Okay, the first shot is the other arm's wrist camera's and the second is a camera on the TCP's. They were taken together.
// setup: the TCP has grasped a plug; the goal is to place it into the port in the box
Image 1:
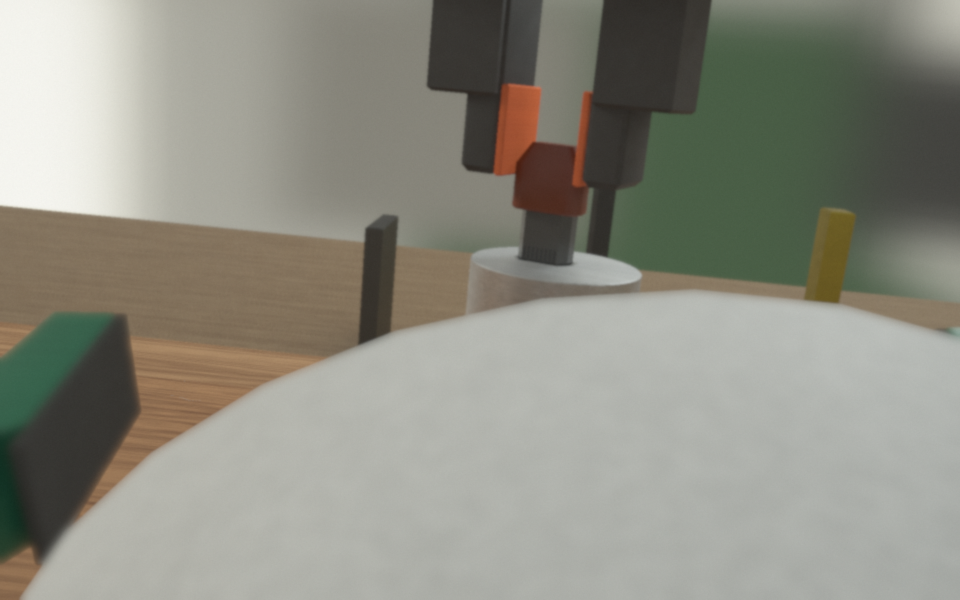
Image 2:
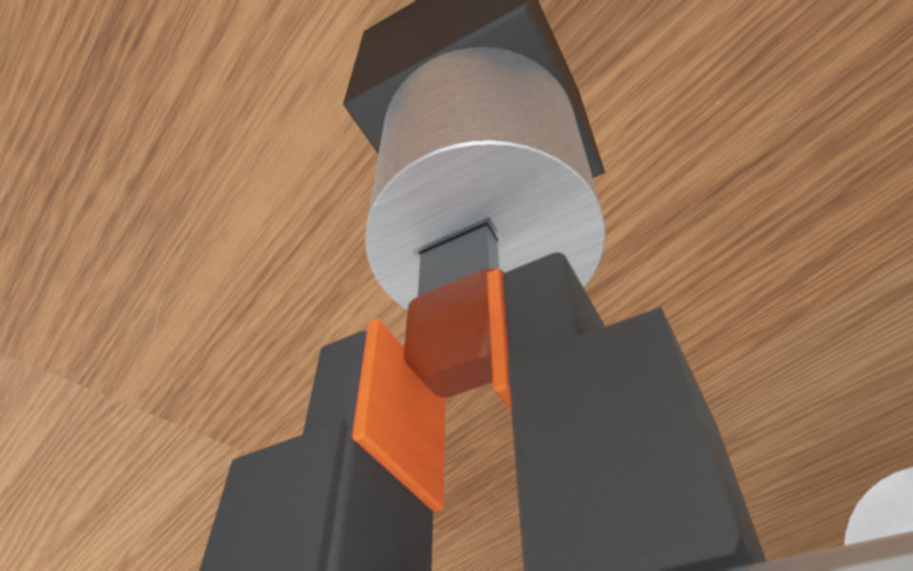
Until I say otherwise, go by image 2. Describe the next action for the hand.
It's lined up and straight, so push it straight in.
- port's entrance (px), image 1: [543, 260]
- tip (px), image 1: [543, 260]
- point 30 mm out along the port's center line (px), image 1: [555, 153]
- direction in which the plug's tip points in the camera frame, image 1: [-0.09, 0.97, 0.24]
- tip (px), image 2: [462, 252]
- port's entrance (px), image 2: [461, 251]
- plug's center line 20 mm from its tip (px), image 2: [462, 323]
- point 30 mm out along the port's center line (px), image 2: [462, 364]
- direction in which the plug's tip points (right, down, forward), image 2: [0.01, -0.66, 0.75]
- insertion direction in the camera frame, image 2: [0.01, -0.66, 0.75]
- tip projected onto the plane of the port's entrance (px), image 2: [462, 252]
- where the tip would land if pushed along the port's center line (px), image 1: [543, 260]
